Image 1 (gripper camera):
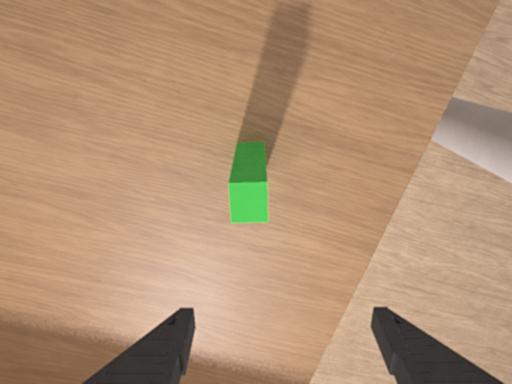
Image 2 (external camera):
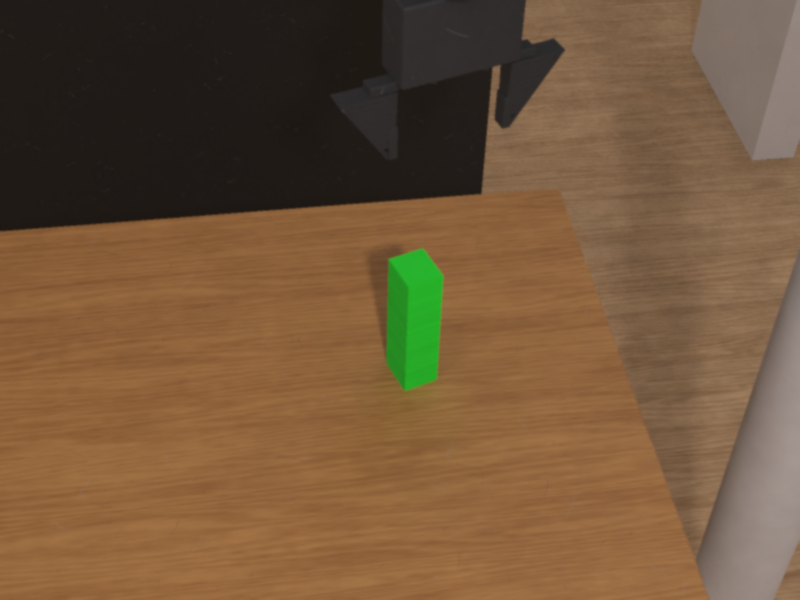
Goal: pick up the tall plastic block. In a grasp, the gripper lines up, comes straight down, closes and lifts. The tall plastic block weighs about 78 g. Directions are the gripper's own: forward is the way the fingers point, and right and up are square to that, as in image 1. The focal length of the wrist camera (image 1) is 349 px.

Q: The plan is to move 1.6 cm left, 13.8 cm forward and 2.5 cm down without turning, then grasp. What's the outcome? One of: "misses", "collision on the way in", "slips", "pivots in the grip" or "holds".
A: misses

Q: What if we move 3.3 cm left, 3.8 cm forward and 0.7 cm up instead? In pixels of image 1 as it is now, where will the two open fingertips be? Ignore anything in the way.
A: (140, 254) and (284, 253)

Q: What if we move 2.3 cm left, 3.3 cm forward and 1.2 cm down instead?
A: (163, 290) and (304, 289)

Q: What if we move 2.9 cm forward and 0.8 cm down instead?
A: (205, 287) and (352, 286)

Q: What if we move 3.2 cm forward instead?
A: (205, 271) and (352, 270)

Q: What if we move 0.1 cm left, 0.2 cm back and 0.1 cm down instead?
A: (193, 323) and (371, 322)

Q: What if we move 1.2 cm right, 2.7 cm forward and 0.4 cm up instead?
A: (227, 269) and (379, 268)
